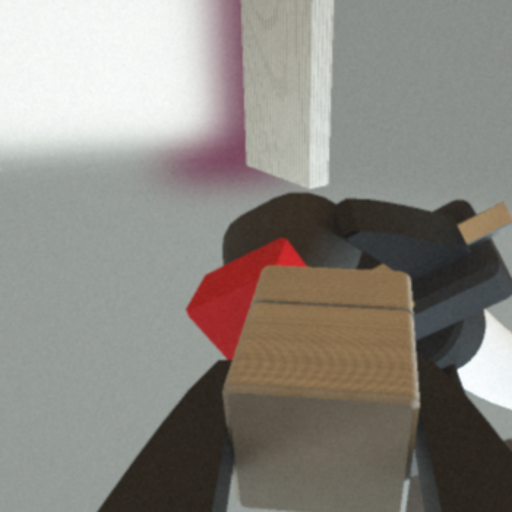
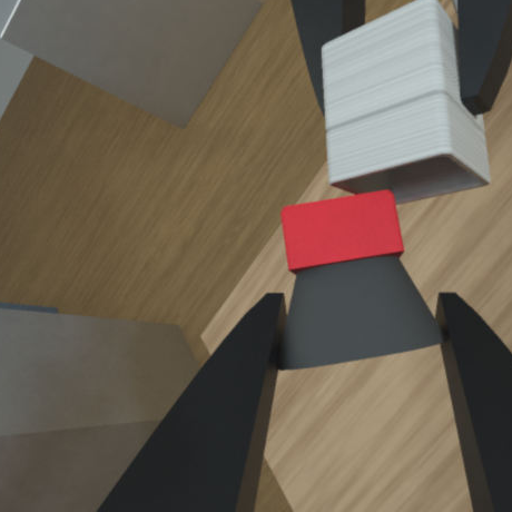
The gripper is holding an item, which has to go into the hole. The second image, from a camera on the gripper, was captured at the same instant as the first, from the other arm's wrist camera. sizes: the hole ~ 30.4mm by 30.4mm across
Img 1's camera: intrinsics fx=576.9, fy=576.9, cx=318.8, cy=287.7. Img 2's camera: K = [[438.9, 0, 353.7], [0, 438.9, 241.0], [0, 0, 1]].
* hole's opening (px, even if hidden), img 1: (334, 327)
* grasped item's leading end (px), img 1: (257, 333)
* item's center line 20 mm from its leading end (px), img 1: (275, 288)
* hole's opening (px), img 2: (412, 184)
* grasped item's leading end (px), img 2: (338, 211)
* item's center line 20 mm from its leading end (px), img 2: (349, 278)
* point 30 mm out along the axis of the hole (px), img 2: (422, 291)
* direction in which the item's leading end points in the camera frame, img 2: [-0.16, -0.97, 0.17]
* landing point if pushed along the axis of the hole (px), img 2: (337, 194)
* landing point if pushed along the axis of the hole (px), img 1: (254, 344)
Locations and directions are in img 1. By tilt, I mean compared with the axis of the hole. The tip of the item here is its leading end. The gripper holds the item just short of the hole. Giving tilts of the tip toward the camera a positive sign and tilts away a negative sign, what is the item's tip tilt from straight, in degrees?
-4°
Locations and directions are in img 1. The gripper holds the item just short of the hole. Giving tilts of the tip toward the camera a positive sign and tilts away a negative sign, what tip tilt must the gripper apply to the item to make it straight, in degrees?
+4°
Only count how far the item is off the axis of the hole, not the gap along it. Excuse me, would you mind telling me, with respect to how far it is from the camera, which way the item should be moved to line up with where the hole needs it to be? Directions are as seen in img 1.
Nearer the camera
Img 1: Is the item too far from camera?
Yes
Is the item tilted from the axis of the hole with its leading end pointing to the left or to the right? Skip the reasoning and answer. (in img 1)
left
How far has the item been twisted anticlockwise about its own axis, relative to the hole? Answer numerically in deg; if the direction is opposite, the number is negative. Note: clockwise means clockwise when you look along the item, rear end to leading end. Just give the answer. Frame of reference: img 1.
-33
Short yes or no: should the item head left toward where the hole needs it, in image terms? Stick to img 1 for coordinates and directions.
No
